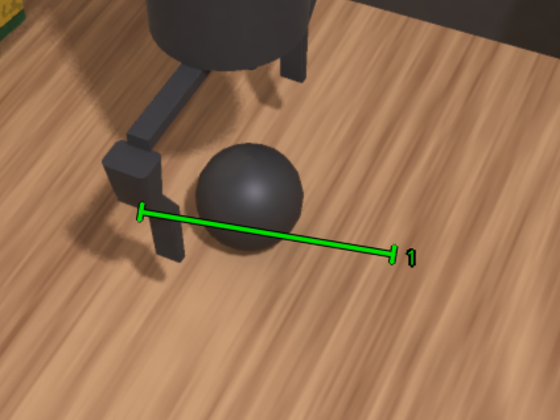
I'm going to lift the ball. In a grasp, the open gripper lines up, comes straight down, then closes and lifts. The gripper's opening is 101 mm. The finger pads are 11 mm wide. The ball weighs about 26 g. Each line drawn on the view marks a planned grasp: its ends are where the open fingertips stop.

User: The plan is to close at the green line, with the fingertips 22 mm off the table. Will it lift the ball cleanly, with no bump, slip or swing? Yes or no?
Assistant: No
